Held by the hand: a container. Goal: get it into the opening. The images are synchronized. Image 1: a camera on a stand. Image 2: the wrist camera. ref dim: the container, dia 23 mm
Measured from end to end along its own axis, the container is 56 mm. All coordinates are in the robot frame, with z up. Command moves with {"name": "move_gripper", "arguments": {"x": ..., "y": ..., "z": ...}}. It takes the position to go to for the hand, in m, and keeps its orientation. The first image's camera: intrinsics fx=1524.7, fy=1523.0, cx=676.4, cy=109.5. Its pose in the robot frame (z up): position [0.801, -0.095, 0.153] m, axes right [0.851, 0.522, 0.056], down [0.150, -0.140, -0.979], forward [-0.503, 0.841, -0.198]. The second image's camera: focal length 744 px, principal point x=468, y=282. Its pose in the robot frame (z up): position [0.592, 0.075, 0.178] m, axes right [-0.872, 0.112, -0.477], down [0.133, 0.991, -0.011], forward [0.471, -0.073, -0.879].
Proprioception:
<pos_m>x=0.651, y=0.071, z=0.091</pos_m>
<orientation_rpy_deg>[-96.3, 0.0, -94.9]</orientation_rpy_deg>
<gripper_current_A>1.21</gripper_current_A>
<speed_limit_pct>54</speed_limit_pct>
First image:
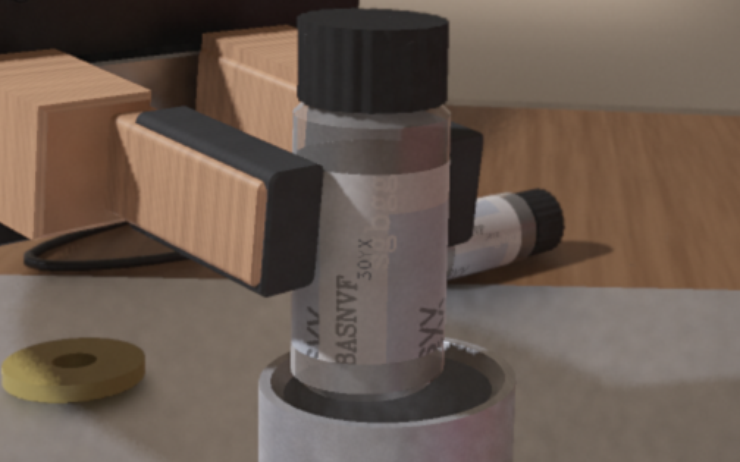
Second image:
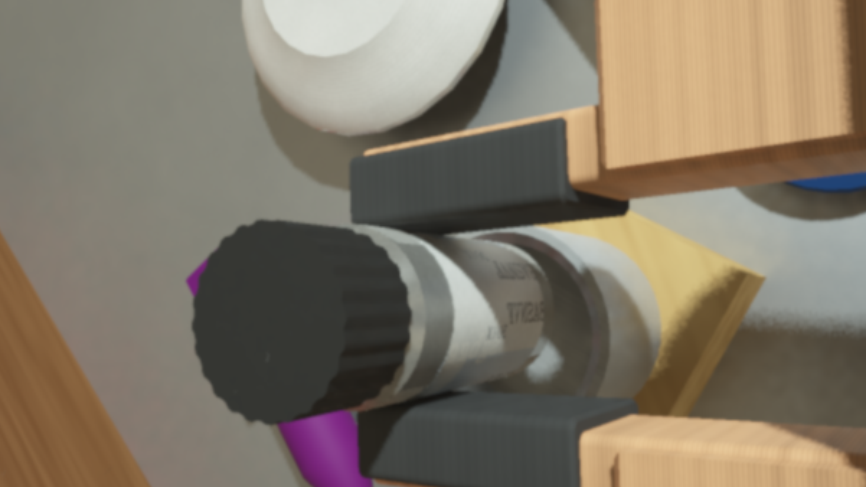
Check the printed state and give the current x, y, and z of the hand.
x=0.651, y=0.071, z=0.091
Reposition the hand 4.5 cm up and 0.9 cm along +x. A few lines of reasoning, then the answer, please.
Now at x=0.651, y=0.071, z=0.091
Move by x=0.009, y=0.000, z=0.045
x: 0.651 + 0.009 = 0.660
y: 0.071 + 0.000 = 0.071
z: 0.091 + 0.045 = 0.136
Answer: {"name": "move_gripper", "arguments": {"x": 0.660, "y": 0.071, "z": 0.136}}
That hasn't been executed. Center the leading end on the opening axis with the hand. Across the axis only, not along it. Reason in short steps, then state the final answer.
Now at x=0.651, y=0.071, z=0.091
Move by x=0.000, y=0.004, z=0.000
x: 0.651 + 0.000 = 0.651
y: 0.071 + 0.004 = 0.075
z: 0.091 + 0.000 = 0.091
Answer: {"name": "move_gripper", "arguments": {"x": 0.651, "y": 0.075, "z": 0.091}}
